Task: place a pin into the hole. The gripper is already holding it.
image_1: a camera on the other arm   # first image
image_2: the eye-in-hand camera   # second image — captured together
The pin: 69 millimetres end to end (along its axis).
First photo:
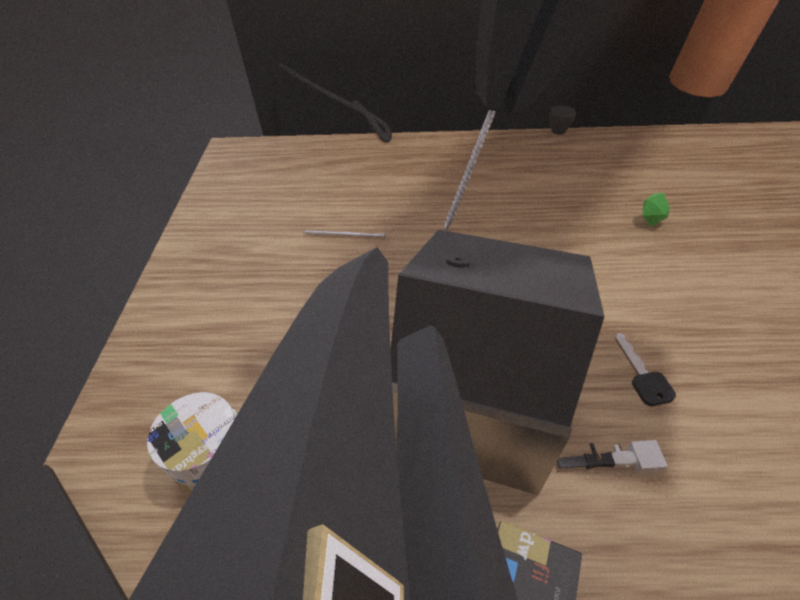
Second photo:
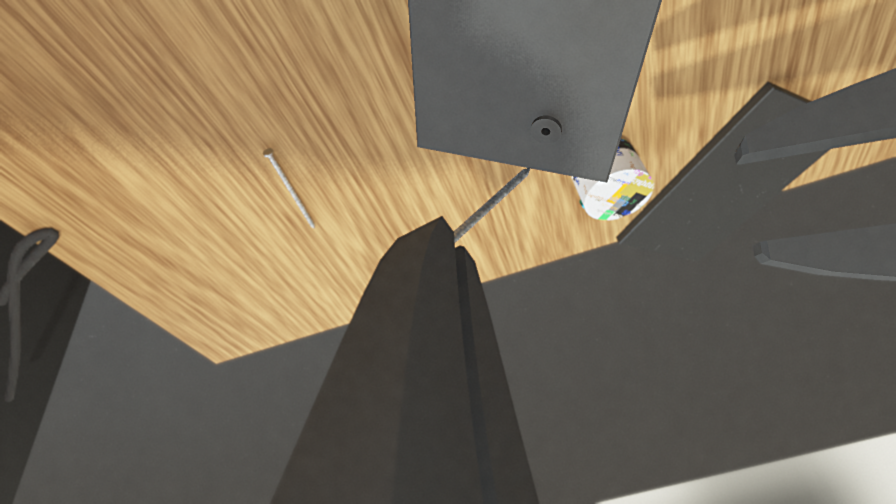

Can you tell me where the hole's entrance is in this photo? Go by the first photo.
(458, 259)

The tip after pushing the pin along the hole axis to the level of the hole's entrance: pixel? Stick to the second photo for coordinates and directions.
(535, 148)

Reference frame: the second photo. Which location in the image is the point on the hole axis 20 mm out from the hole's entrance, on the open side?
(534, 169)

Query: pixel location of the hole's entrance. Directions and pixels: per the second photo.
(545, 131)

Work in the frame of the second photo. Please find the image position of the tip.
(530, 167)

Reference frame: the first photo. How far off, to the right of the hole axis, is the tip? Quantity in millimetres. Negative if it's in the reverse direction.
-8

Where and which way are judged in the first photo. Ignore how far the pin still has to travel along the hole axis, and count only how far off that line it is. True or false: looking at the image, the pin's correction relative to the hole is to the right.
True

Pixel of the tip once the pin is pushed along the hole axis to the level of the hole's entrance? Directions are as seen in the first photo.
(441, 254)

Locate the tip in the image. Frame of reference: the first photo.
(444, 231)

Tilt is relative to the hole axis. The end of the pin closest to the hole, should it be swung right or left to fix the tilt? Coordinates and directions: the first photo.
It should be swung right.

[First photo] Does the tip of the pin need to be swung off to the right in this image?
Yes.

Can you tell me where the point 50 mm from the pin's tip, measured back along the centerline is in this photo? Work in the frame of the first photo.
(488, 120)

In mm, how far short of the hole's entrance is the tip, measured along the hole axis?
11 mm

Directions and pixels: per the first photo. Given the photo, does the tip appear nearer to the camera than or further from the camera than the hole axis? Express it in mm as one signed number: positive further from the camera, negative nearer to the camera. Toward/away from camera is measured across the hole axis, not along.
4

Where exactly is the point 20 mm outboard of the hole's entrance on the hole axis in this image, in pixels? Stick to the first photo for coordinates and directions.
(465, 215)

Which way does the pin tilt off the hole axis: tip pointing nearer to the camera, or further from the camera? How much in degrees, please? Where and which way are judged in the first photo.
Nearer, 16°

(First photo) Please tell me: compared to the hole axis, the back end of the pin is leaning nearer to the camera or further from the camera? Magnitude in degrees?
Further, 16°
